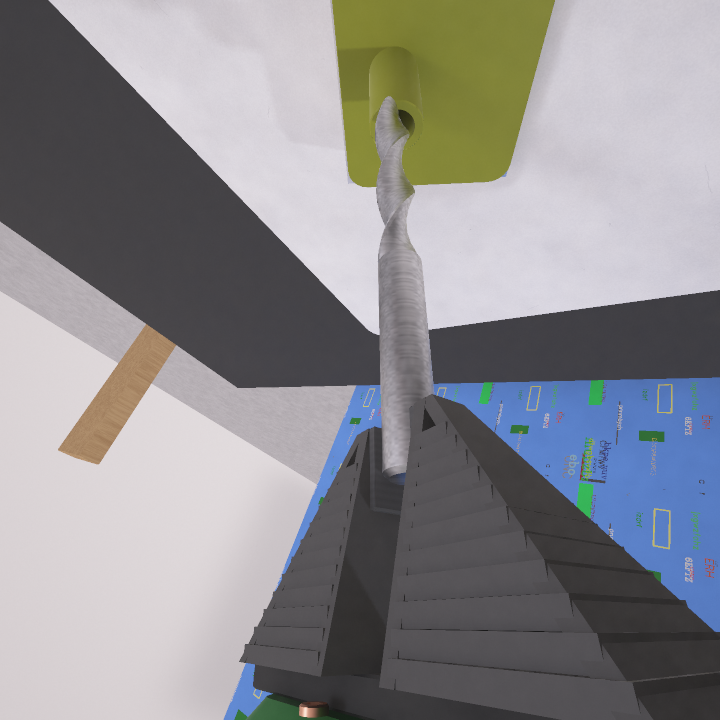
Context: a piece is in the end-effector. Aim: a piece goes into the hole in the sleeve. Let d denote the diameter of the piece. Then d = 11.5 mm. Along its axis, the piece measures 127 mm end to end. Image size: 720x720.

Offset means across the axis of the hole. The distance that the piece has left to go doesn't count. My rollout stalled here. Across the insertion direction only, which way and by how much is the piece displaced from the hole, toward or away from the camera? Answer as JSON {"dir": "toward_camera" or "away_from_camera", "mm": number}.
{"dir": "toward_camera", "mm": 6}
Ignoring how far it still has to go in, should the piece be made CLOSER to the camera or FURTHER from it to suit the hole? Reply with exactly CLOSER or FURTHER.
FURTHER
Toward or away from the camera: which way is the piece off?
Toward the camera
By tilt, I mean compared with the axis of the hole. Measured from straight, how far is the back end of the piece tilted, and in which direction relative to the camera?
1.6°, toward the camera
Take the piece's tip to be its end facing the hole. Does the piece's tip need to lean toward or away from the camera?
It needs to lean toward the camera.
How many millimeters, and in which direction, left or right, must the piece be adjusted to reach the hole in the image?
2 mm, right
